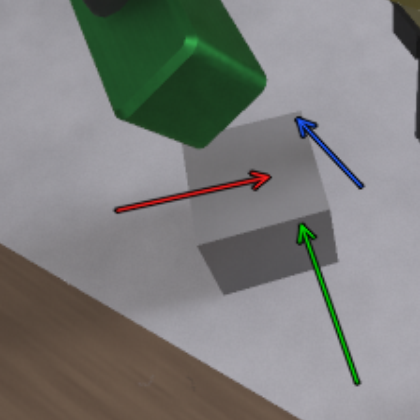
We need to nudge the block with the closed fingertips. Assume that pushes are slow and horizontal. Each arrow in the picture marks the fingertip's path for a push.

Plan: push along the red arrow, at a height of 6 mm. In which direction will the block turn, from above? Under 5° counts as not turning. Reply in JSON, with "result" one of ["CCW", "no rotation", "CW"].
{"result": "CW"}

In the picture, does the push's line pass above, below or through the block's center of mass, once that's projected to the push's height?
Above it

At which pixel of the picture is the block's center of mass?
(262, 203)

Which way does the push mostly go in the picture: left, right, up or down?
right

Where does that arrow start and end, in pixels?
From (117, 210) to (267, 177)
